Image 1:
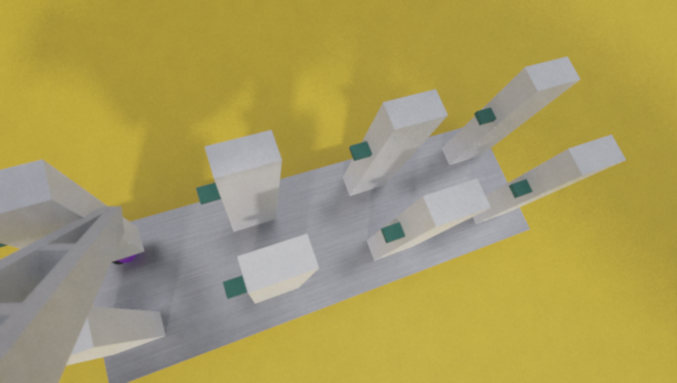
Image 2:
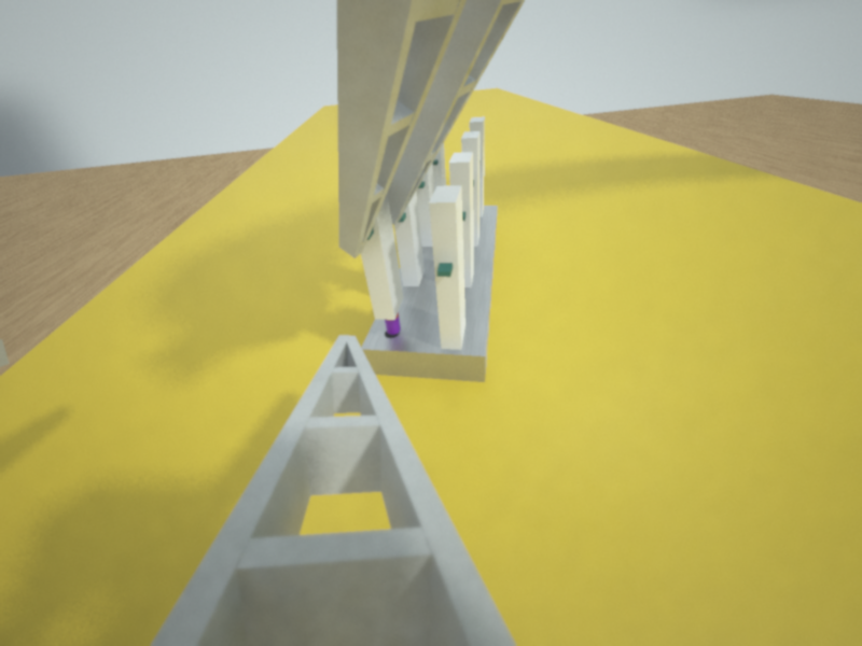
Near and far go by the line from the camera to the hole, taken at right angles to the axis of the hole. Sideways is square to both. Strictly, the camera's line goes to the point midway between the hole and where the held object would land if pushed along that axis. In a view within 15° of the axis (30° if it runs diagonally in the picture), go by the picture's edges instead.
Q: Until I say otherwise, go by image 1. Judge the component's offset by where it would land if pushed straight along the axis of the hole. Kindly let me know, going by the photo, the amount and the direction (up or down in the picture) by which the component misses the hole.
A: Up, 1 mm
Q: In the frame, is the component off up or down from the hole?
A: up
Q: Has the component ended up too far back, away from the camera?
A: No
